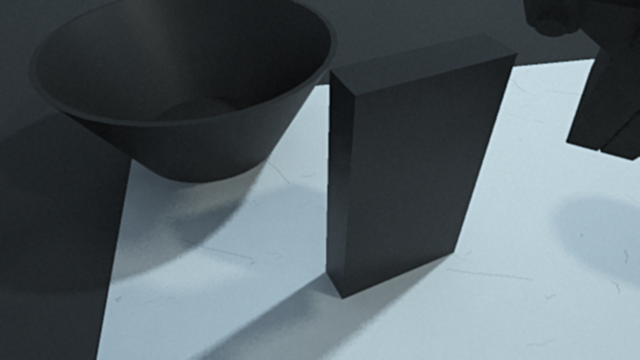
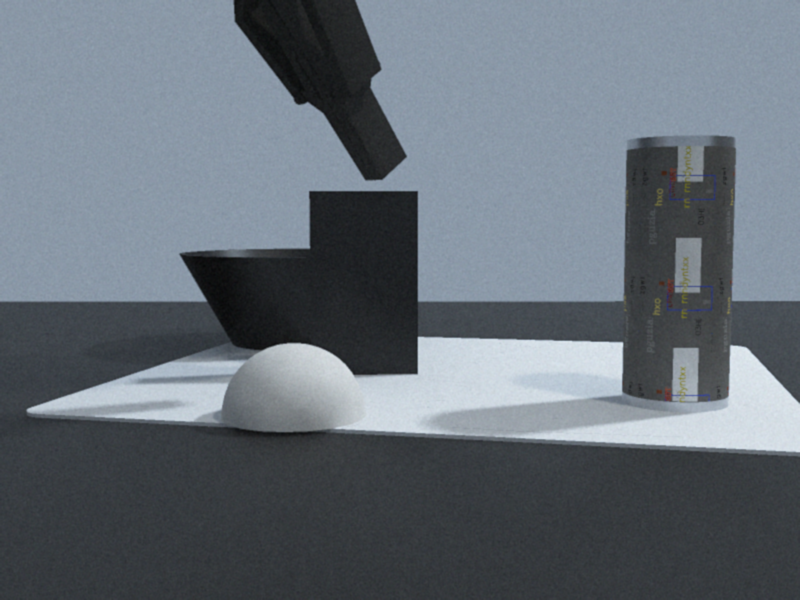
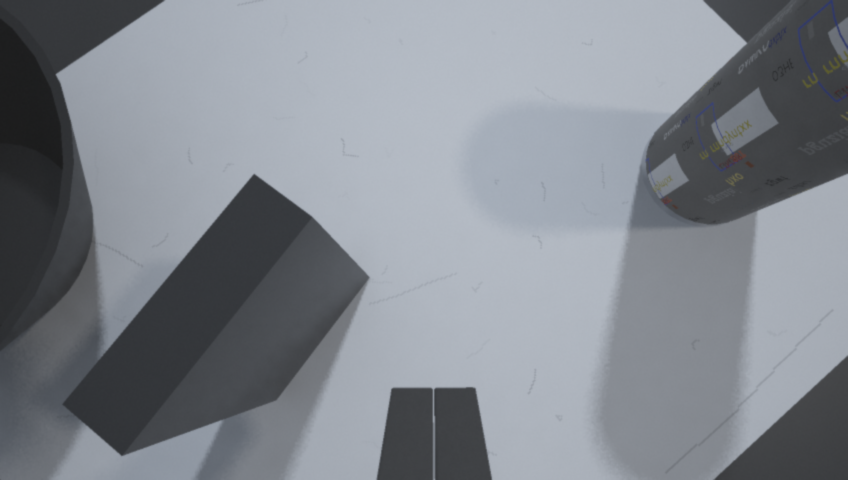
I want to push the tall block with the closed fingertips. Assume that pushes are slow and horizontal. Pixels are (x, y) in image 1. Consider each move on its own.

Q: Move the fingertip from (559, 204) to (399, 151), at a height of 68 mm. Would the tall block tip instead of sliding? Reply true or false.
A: true

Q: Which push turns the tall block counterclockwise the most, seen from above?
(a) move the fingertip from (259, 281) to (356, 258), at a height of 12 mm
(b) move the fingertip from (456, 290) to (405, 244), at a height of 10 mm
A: (b)

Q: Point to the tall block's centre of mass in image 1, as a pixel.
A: (405, 180)

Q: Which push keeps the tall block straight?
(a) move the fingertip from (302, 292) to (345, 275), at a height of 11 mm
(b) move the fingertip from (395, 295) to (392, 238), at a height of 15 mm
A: (a)

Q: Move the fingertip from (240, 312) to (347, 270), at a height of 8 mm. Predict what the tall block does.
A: It slides along with almost no turn.
